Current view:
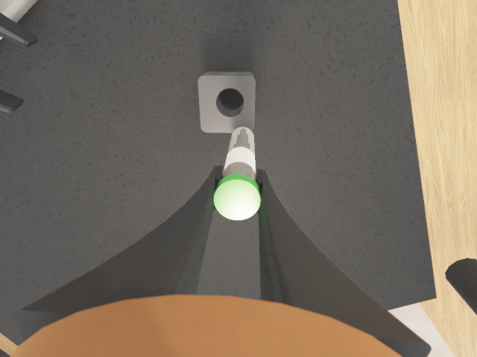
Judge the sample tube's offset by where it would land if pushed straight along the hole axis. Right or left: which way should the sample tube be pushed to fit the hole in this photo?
It should be pushed to the left.

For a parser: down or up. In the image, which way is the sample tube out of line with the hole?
down
